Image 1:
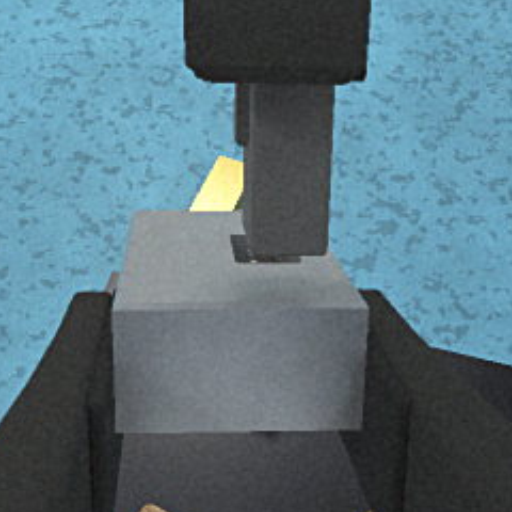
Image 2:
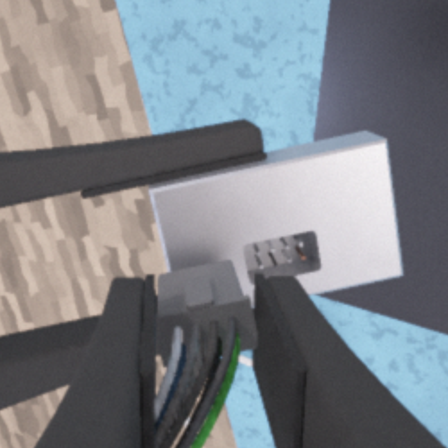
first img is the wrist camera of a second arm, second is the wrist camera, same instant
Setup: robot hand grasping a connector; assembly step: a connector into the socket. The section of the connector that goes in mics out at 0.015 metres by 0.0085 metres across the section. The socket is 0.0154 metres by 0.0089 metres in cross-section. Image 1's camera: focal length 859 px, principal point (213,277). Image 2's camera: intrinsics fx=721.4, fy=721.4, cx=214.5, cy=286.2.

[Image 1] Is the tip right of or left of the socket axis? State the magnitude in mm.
Right, 2 mm
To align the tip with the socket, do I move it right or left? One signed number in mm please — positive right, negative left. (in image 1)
-2
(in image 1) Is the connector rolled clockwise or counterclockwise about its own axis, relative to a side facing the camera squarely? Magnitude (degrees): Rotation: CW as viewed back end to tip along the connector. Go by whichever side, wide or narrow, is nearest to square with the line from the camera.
Counterclockwise, 7 deg
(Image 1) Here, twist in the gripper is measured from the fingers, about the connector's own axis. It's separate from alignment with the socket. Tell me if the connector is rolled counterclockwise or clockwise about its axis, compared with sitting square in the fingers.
Counterclockwise
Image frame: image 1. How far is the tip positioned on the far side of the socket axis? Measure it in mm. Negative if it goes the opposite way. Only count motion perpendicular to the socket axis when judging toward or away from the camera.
-18
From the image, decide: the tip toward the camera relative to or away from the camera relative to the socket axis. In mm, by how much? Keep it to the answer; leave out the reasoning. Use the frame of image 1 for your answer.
Toward, 18 mm
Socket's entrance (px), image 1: (263,247)
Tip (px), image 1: (282,239)
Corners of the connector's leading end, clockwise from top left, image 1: (241,224), (309,224), (328,256), (251,257)
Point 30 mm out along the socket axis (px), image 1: (268,23)
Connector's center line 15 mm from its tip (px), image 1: (285,110)
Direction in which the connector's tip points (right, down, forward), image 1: [0.00, 0.96, 0.30]
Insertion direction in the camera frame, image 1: [0.00, 0.96, 0.30]
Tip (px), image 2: (198,286)
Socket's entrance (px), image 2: (282,257)
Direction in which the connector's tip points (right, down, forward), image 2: [-0.07, -0.31, 0.95]
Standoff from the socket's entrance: 6 mm
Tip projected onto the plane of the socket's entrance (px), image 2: (197,277)
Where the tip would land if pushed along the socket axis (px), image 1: (280,287)
